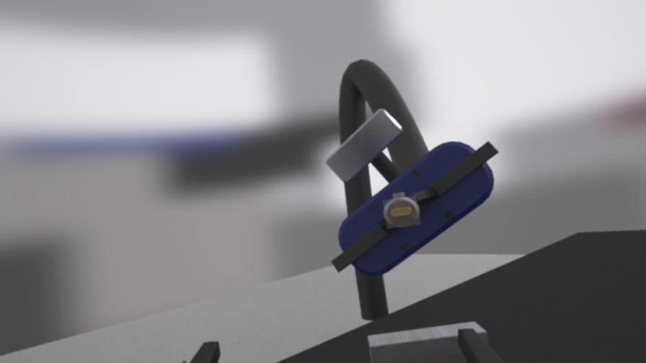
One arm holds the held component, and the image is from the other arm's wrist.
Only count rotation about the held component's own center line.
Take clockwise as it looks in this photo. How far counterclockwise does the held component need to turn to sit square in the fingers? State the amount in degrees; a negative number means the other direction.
29

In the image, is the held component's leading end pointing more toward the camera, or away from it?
Toward

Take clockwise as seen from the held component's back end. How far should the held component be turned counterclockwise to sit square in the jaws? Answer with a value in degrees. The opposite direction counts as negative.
-29
